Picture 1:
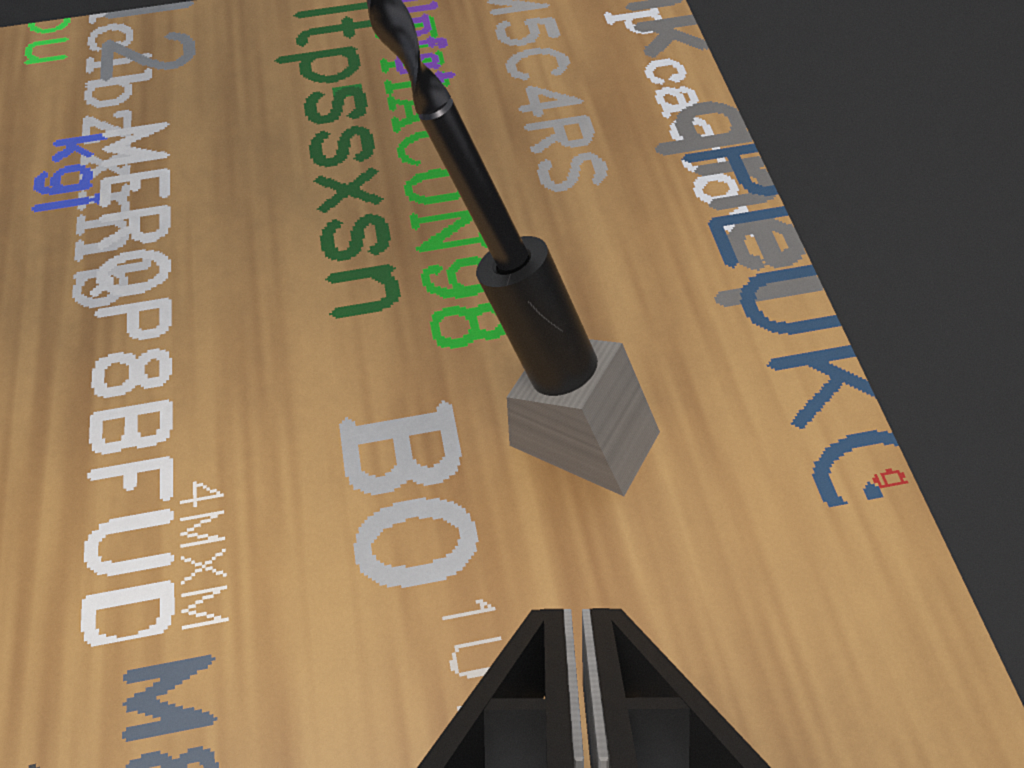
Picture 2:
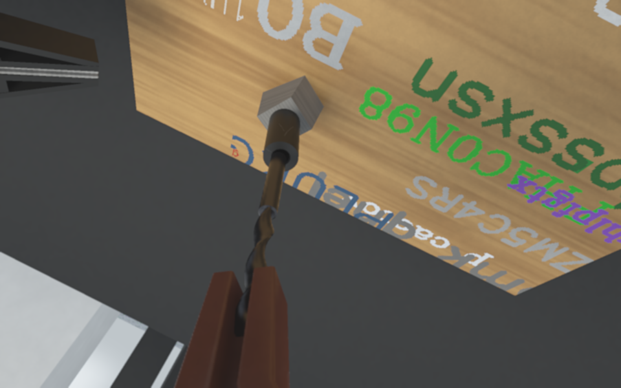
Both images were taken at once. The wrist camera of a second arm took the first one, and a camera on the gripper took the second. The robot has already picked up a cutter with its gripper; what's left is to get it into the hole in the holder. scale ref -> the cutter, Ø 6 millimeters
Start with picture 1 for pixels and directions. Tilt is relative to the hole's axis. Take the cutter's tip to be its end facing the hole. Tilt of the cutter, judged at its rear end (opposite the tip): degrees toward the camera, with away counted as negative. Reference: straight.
2.4°
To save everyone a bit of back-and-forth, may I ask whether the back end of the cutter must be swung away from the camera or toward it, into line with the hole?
Away
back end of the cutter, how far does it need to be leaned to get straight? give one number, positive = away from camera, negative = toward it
+2.4°
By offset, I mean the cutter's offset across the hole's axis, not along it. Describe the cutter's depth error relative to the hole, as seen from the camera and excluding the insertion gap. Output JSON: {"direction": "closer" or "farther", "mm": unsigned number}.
{"direction": "closer", "mm": 0.7}
